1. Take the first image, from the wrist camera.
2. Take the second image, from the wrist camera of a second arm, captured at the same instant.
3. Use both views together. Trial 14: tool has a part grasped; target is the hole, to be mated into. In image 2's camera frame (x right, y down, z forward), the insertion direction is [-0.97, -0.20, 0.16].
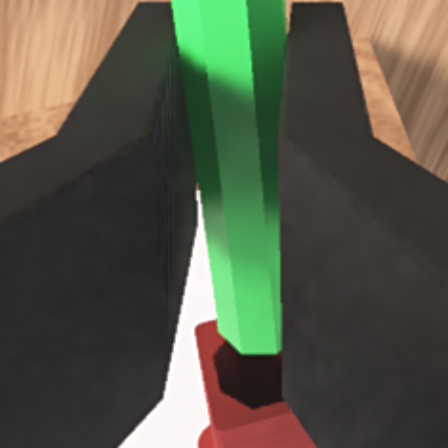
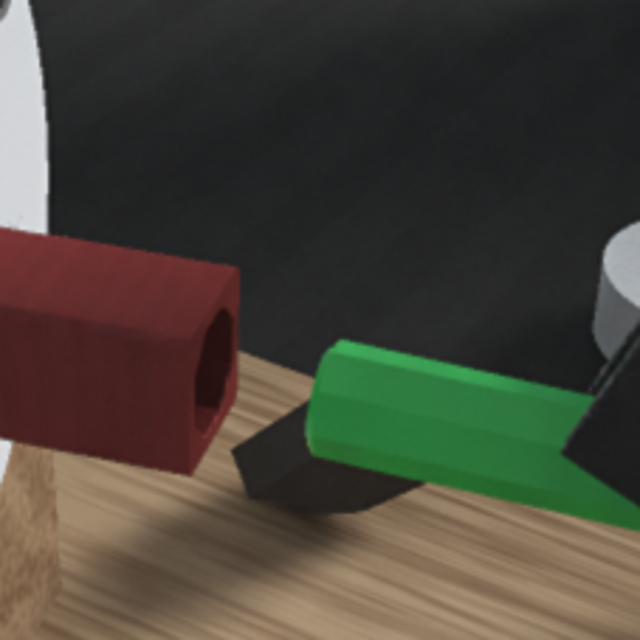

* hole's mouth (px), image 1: (261, 361)
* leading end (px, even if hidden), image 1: (261, 318)
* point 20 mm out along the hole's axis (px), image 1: (250, 257)
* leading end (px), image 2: (319, 396)
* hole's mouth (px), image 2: (214, 372)
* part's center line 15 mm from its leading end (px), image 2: (514, 441)
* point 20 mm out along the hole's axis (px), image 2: (471, 420)
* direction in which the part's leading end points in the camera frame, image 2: [-0.96, -0.24, 0.14]
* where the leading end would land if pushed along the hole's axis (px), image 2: (212, 376)
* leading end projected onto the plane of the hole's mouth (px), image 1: (265, 359)
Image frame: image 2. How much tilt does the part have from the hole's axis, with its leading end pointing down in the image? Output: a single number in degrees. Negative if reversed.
-2
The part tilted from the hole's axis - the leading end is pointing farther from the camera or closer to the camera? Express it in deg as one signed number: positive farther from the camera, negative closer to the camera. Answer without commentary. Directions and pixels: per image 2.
-1
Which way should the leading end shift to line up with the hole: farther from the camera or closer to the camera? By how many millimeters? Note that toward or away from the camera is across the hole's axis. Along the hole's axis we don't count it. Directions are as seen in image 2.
0 mm
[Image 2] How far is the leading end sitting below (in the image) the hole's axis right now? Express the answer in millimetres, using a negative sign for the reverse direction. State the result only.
0
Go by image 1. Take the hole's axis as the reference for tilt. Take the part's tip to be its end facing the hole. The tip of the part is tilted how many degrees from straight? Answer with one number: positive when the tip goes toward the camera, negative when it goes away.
+3°
